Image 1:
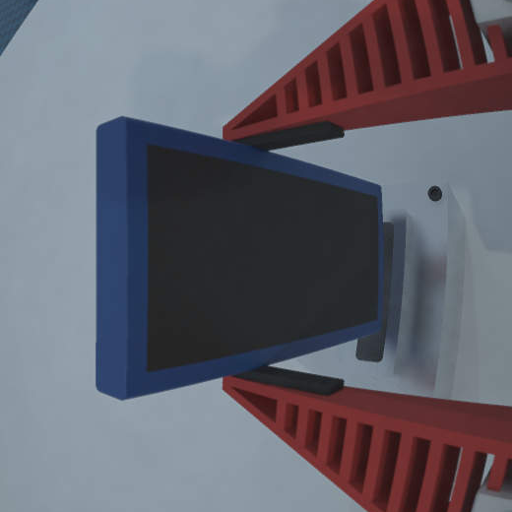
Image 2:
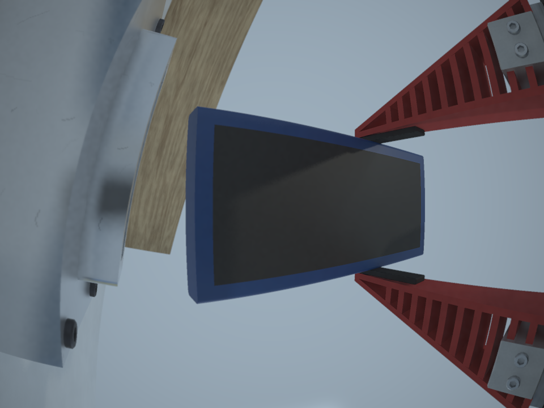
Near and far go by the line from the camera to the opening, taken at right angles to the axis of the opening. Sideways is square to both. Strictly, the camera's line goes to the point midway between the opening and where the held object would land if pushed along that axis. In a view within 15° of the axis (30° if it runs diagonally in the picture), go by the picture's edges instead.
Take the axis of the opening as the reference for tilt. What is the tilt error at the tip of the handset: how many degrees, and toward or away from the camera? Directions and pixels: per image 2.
6° toward the camera
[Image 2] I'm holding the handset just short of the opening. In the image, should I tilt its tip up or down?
Up
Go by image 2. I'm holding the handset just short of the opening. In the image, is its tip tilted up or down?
Down
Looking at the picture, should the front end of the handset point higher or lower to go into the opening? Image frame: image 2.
higher
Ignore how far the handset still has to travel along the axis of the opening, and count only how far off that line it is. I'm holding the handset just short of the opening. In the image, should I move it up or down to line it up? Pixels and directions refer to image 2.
up
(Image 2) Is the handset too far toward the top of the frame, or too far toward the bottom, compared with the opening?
Too far toward the bottom
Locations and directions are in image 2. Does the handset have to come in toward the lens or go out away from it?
out
